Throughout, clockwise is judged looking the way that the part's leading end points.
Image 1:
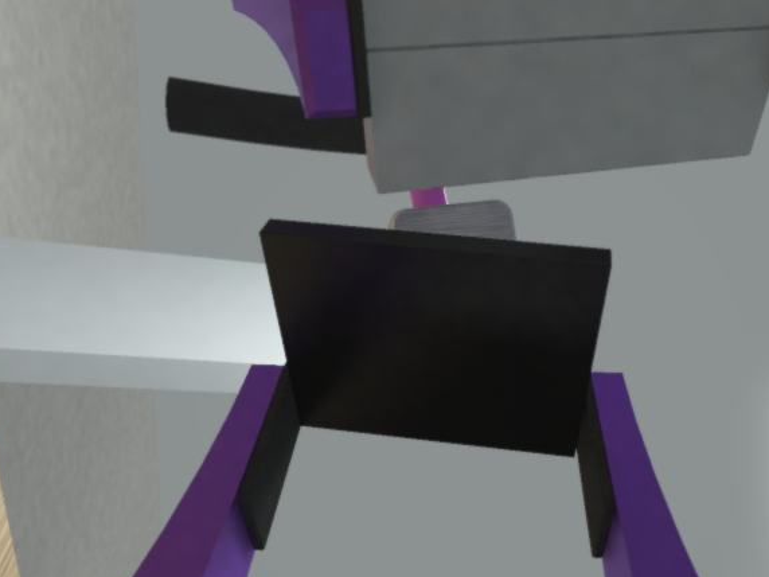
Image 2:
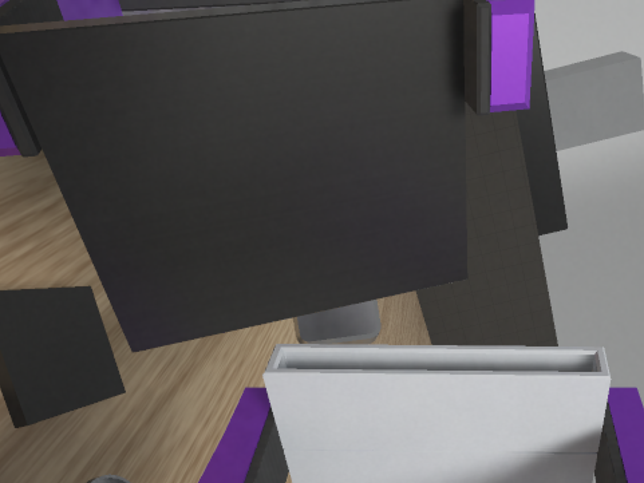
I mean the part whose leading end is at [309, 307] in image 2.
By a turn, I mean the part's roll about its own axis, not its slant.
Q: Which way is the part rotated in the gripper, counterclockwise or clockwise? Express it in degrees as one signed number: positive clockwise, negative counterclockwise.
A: -6.8

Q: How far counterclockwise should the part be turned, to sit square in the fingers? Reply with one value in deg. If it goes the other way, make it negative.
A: -6.8

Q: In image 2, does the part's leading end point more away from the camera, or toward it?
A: Away
